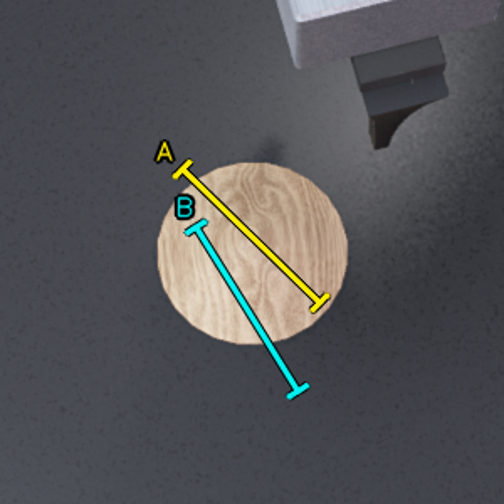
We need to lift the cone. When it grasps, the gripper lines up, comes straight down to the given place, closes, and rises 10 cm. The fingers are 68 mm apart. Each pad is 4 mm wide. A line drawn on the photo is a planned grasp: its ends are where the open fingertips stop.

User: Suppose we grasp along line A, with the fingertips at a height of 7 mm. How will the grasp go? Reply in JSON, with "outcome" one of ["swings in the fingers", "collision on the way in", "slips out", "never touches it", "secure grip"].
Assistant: {"outcome": "slips out"}
